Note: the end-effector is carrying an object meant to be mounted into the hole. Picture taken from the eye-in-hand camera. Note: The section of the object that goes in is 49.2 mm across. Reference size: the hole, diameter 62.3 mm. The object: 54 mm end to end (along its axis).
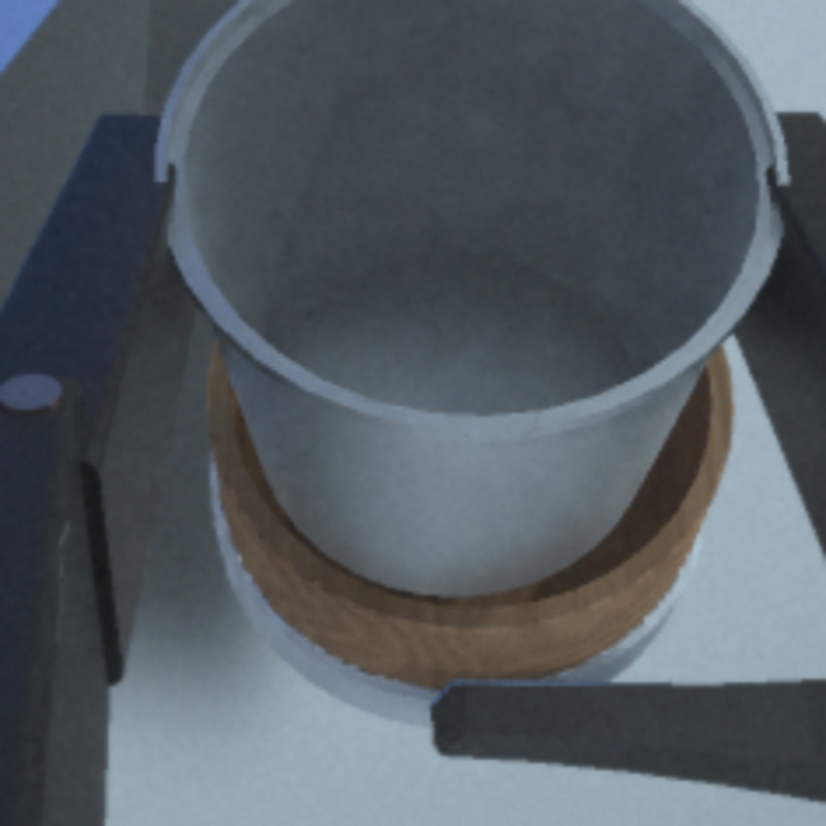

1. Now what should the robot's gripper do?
Shift the object 7 mm to the far side. Then push it straight in.
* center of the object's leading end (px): [454, 413]
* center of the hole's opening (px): [472, 383]
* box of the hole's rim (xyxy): [231, 192, 711, 606]
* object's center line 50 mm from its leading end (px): [472, 170]
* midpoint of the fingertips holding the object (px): [462, 210]
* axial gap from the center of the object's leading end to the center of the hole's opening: 4 mm
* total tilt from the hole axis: 1°
